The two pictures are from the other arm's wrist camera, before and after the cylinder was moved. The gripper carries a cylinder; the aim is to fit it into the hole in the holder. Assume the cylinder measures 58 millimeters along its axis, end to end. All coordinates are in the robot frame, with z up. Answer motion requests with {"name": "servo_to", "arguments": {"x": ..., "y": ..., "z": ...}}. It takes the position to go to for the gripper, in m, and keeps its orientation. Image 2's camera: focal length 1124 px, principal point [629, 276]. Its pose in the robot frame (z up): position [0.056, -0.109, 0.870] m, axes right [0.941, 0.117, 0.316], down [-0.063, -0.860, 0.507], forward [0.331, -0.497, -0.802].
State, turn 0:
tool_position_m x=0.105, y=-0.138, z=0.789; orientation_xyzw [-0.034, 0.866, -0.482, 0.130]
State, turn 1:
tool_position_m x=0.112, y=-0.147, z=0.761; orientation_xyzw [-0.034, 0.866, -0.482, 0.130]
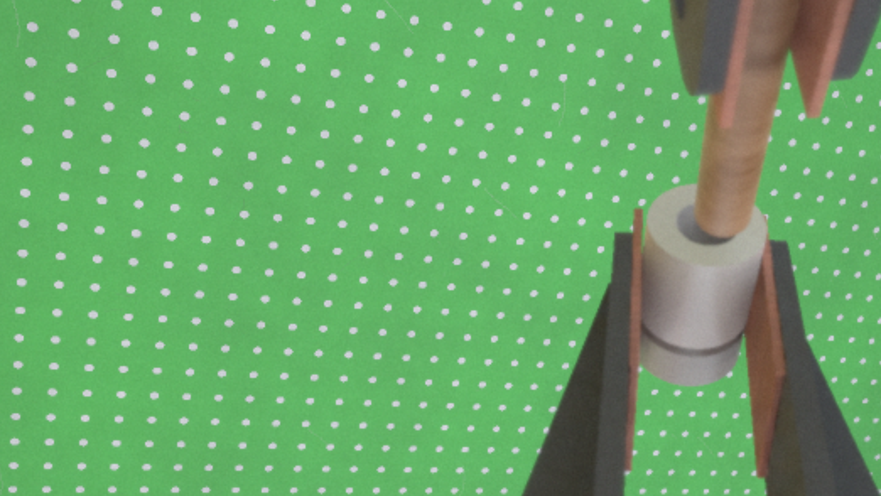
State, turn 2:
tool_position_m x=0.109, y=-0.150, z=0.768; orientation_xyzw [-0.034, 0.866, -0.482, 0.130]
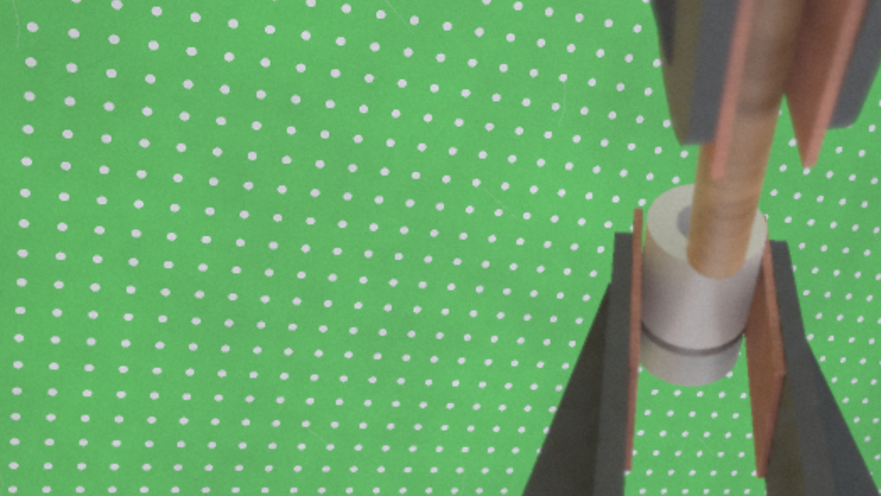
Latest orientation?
[-0.034, 0.866, -0.482, 0.130]

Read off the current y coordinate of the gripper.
-0.150 m
